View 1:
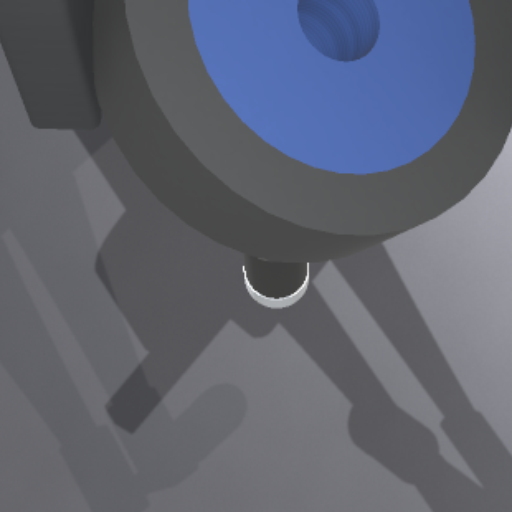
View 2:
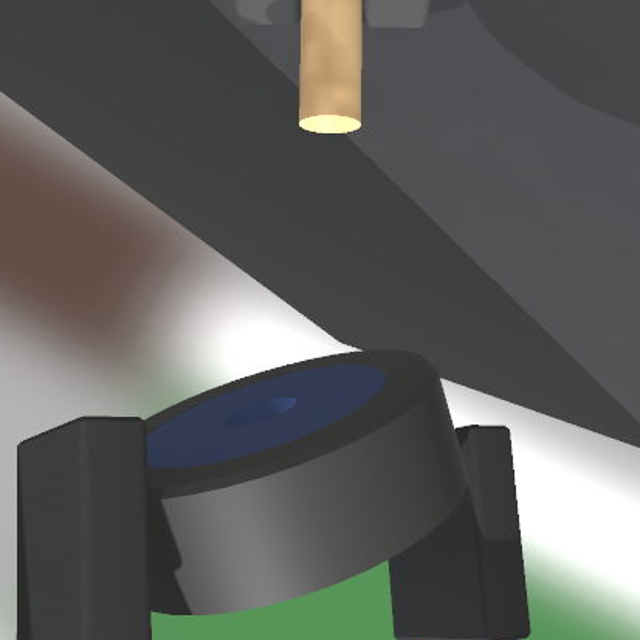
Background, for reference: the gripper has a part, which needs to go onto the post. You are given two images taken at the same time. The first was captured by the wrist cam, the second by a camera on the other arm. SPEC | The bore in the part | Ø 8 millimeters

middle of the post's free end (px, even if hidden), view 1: (266, 48)
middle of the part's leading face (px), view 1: (281, 68)
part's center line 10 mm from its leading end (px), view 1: (326, 28)
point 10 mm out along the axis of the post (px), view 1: (264, 4)
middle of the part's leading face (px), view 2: (260, 411)
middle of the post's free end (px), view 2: (330, 124)
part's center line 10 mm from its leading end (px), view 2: (287, 496)
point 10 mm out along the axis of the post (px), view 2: (328, 227)
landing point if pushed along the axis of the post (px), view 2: (265, 164)
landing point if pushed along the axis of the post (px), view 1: (284, 176)
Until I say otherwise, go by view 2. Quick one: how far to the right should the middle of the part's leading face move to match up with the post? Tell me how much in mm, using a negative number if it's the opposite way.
6.5
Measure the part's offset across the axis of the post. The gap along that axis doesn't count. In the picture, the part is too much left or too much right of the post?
Too much left
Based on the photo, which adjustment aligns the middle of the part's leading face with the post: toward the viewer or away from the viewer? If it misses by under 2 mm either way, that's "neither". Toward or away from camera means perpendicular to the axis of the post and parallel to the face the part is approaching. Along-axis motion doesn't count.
toward
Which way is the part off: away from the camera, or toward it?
away
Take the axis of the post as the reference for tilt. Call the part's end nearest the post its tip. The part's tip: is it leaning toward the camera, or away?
toward
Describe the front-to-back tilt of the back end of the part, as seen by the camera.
Leaning away from the camera
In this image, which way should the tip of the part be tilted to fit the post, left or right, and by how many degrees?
Right, 18 degrees
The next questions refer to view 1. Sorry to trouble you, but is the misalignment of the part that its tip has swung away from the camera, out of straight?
Yes
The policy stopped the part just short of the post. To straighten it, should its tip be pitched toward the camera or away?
Its tip should be pitched toward the camera.
